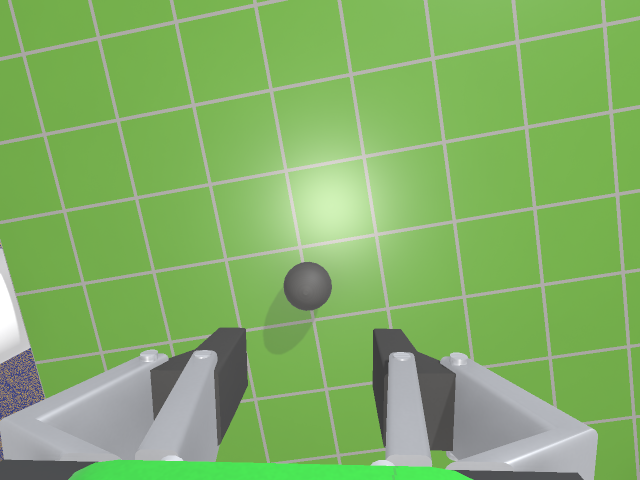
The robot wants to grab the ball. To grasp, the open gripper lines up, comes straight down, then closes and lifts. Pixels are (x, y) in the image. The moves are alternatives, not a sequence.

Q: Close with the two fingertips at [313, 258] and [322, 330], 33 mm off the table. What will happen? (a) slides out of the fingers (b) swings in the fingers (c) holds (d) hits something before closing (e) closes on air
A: e

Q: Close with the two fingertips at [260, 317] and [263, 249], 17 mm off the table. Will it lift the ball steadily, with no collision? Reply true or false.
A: false

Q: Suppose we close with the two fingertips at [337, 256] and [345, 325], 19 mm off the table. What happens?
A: A finger catches its edge, and pushes it aside.

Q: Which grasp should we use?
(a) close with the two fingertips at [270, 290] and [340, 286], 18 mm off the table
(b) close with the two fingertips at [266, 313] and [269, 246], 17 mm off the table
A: (a)

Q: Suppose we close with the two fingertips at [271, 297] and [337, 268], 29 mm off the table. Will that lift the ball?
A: No
